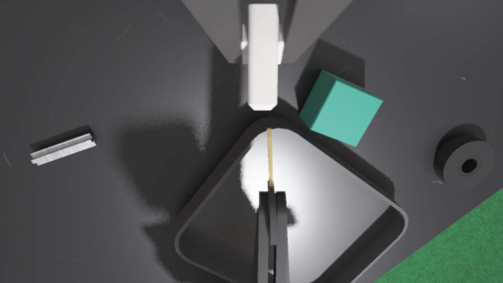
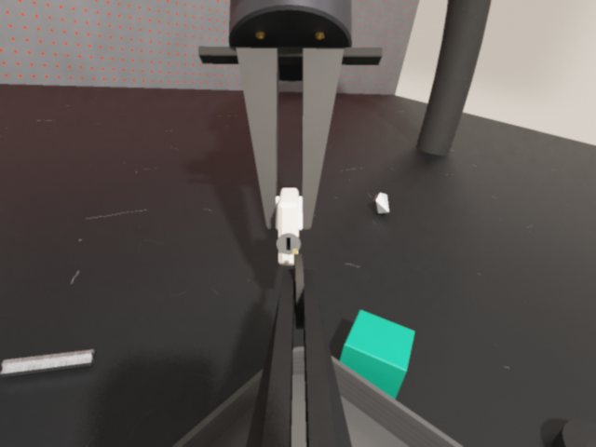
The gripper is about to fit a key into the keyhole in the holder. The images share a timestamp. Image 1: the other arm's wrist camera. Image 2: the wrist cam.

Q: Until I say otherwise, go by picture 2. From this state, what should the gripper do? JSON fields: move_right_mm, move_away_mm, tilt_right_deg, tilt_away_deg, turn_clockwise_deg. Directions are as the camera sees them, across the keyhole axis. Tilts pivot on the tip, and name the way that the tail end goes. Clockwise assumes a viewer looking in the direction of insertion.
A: {"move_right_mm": -3.4, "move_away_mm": 0.0, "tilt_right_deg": -2, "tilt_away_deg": 1, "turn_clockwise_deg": 0}
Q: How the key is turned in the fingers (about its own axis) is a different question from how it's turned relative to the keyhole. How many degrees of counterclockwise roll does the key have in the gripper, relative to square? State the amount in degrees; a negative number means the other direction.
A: 0
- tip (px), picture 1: (269, 128)
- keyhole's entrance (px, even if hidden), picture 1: (261, 101)
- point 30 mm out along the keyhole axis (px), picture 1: (261, 168)
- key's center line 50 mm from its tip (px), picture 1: (272, 232)
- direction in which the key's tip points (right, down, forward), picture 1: [-0.04, -0.97, -0.25]
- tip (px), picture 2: (294, 252)
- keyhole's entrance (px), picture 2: (288, 243)
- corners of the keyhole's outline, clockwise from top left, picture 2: (286, 237), (290, 237), (290, 250), (286, 250)
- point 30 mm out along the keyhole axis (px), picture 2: (286, 268)
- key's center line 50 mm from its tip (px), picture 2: (299, 304)
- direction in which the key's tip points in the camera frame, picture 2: [-0.04, -0.30, 0.95]
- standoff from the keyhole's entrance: 11.7 mm
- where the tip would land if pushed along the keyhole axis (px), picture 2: (295, 244)
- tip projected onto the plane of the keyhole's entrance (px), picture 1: (269, 101)
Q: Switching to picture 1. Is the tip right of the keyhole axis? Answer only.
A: yes
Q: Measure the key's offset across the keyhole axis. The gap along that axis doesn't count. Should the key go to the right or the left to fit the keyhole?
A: It should go to the left.
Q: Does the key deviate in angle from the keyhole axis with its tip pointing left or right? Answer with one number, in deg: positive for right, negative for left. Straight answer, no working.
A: -3
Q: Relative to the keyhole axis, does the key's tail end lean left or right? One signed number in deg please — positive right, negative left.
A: 3
